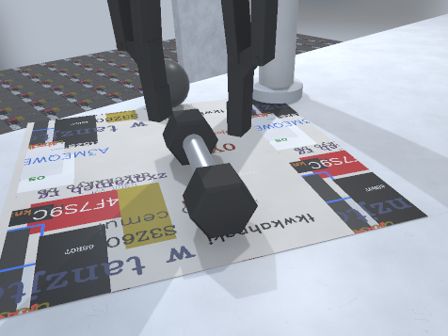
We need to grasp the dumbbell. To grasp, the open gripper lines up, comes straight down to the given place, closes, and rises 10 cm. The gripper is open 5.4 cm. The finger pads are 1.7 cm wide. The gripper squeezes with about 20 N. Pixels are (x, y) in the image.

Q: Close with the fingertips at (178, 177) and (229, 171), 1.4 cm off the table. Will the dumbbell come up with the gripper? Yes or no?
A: Yes
